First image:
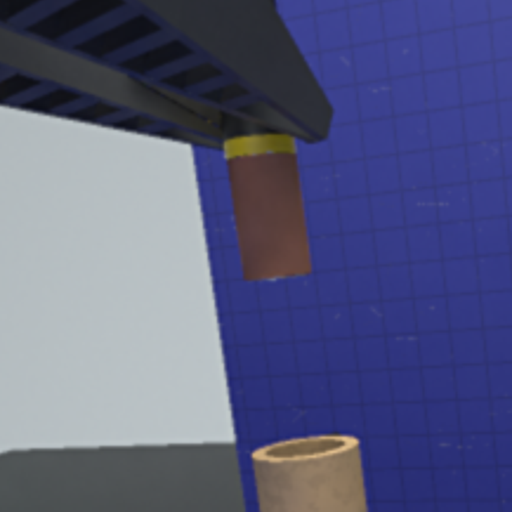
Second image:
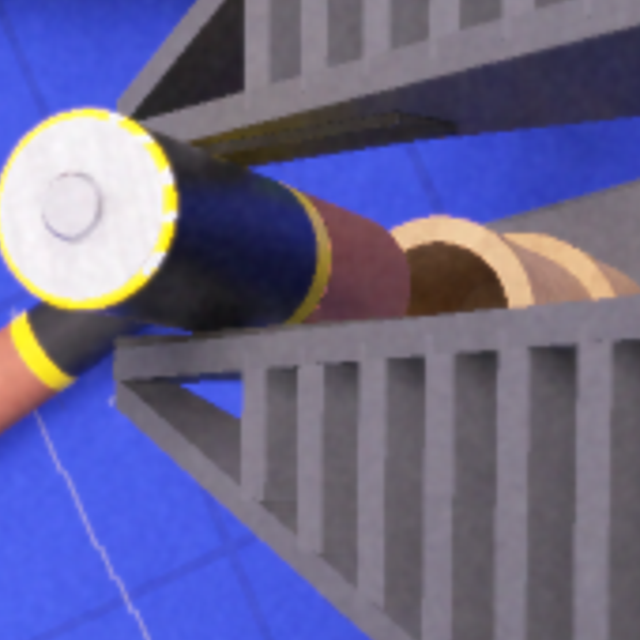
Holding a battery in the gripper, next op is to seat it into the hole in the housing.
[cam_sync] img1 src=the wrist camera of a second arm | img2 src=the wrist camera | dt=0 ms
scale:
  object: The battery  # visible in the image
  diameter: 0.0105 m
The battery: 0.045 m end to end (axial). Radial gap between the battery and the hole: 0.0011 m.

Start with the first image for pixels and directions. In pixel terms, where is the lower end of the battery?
(278, 278)

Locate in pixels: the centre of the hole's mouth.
(305, 448)

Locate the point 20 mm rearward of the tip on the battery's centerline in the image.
(259, 144)

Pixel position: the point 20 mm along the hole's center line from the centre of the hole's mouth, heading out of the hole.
(288, 323)

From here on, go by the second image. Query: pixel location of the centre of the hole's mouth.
(435, 317)

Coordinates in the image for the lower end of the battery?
(342, 287)

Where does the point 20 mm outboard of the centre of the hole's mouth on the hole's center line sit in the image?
(362, 296)

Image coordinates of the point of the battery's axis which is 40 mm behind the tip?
(111, 218)

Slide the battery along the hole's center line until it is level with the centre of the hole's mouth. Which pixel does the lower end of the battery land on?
(444, 317)

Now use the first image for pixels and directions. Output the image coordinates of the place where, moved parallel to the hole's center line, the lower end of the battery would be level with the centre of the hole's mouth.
(301, 449)

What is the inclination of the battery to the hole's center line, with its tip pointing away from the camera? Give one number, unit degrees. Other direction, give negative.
0

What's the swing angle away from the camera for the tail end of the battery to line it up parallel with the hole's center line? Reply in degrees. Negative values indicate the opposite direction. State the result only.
0

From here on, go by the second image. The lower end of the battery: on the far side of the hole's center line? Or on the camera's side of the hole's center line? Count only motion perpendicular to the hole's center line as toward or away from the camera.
Camera's side

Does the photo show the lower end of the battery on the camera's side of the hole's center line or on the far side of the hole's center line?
Camera's side
